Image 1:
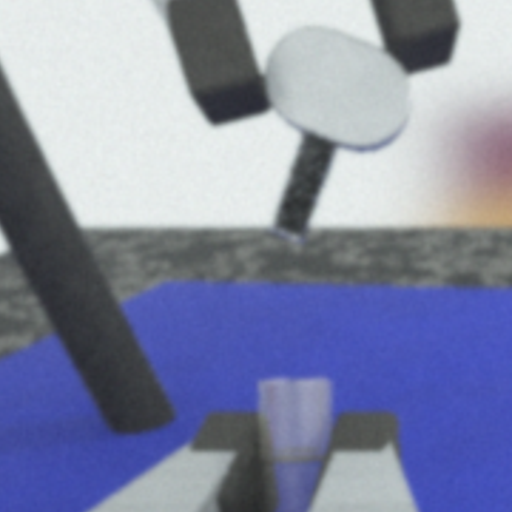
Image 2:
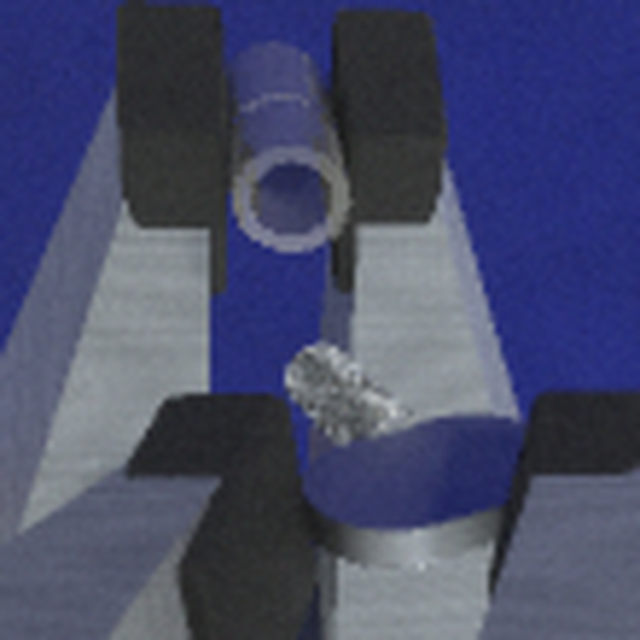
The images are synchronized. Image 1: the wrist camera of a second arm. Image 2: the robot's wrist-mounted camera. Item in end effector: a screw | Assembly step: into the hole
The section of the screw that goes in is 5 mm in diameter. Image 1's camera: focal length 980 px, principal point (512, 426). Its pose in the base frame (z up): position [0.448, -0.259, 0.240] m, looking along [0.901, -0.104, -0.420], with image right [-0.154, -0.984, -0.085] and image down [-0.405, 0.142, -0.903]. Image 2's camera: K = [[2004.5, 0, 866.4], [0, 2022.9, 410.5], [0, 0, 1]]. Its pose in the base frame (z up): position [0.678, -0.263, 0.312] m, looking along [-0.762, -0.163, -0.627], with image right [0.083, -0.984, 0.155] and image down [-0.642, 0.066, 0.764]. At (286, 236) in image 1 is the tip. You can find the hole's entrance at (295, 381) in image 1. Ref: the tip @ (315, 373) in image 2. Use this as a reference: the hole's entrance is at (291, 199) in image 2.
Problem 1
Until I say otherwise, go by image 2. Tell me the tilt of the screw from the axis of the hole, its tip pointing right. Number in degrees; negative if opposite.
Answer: -21
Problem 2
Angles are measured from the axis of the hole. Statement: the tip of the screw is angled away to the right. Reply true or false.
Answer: false
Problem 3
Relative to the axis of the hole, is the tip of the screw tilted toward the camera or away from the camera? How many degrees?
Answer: 2° toward
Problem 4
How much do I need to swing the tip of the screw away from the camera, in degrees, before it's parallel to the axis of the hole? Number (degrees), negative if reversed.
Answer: 2
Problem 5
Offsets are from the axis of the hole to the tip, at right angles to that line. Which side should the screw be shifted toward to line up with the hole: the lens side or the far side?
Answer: the lens side
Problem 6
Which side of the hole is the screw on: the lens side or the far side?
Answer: the far side
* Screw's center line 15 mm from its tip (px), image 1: (329, 116)
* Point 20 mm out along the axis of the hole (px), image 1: (292, 220)
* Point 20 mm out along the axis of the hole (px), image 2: (311, 316)
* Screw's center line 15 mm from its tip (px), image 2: (412, 466)
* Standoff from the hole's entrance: 17.4 mm
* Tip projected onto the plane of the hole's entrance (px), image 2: (298, 268)
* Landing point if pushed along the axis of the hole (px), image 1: (288, 382)
